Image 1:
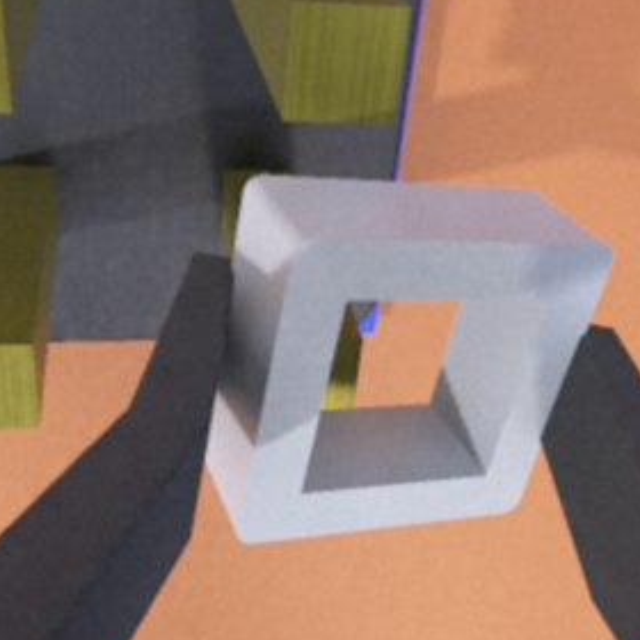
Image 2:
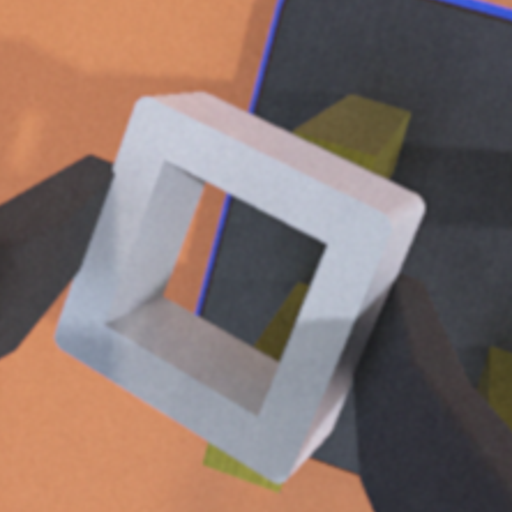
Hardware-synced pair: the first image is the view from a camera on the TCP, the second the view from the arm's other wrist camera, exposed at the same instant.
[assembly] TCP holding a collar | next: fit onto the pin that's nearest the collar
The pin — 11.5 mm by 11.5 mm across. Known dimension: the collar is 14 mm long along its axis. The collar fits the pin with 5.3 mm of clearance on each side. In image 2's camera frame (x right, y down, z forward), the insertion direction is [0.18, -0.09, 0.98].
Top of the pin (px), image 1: (311, 380)
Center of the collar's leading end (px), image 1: (367, 326)
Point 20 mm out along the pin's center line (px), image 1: (345, 490)
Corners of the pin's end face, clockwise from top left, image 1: (267, 340), (363, 338), (352, 416), (261, 419)
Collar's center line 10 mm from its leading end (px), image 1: (406, 375)
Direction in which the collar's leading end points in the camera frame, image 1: [-0.36, -0.54, 0.76]
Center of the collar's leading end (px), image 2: (260, 260)
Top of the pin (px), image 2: (322, 184)
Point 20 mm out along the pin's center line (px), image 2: (290, 219)
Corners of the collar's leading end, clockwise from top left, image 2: (196, 87), (429, 200), (327, 440), (114, 314)
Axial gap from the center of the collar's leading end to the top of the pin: 5 mm
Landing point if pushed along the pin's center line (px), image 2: (270, 250)
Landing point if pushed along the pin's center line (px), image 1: (357, 302)
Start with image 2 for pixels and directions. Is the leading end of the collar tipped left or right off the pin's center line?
Right
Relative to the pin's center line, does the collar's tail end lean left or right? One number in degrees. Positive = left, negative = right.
10
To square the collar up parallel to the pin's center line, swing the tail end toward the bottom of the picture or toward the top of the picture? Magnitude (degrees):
3° down
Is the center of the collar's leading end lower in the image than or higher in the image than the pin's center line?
Lower
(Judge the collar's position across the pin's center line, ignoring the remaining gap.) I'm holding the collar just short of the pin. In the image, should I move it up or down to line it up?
up
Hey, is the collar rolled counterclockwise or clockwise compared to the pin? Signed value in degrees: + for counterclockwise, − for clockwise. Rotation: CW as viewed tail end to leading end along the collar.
-6
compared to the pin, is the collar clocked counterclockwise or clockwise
clockwise
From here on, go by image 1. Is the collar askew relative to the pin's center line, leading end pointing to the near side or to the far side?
Near side
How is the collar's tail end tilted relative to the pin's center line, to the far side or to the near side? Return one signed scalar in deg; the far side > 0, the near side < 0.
4
